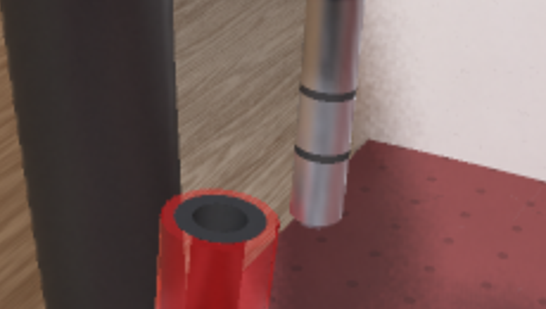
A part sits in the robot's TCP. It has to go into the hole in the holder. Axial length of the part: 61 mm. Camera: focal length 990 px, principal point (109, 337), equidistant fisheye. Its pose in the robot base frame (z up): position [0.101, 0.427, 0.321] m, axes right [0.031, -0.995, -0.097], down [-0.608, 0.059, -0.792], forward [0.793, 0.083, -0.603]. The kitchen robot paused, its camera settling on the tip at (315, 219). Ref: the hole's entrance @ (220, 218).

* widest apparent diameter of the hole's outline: 56 px
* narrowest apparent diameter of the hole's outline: 28 px
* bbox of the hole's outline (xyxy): [192, 204, 248, 232]
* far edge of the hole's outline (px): (223, 204)
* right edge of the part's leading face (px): (333, 221)
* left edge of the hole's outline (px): (192, 214)
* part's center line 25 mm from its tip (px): (334, 19)
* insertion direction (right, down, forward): [-0.02, 0.79, 0.61]
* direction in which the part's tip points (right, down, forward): [0.01, 0.81, 0.59]
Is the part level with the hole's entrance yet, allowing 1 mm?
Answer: yes
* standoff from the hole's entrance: 0.2 mm
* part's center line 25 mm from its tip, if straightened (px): (342, 21)
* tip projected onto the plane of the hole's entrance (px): (314, 221)
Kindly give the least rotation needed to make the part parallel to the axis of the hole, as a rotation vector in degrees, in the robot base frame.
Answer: [2, -2, 0]
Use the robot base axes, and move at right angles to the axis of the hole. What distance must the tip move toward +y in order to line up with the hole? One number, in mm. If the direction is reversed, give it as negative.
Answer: +11.3
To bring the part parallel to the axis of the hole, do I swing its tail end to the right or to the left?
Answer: right
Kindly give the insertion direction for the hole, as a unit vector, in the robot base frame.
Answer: [0.01, 0.12, -0.99]
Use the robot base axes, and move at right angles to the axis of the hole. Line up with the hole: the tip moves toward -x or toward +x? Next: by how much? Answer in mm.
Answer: -x, 0.3 mm
